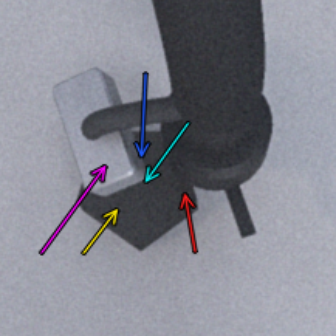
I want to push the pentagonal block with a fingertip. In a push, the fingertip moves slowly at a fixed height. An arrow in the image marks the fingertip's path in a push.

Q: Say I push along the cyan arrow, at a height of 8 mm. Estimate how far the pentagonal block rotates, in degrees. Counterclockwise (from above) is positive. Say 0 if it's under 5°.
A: 0
